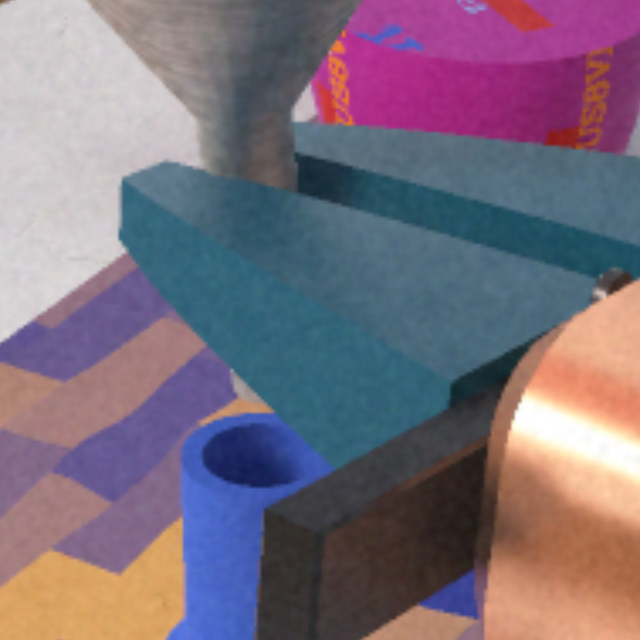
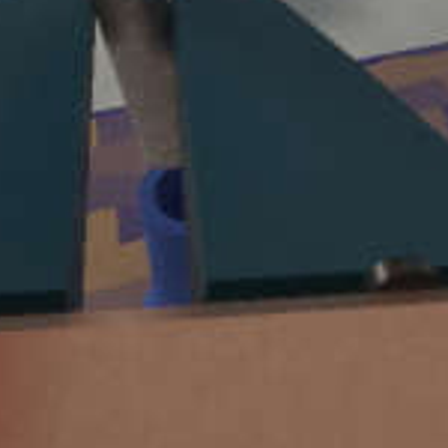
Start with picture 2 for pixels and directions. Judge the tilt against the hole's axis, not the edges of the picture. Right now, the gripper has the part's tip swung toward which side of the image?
Right
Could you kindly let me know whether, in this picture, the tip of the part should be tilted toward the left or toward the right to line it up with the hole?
The tip should be tilted toward the left.
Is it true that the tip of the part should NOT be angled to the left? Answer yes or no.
no
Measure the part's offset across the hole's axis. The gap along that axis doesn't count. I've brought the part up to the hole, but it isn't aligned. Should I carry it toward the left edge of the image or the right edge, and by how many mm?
The right edge, 2.9 mm
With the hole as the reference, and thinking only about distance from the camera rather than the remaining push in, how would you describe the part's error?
Closer to the camera than the target
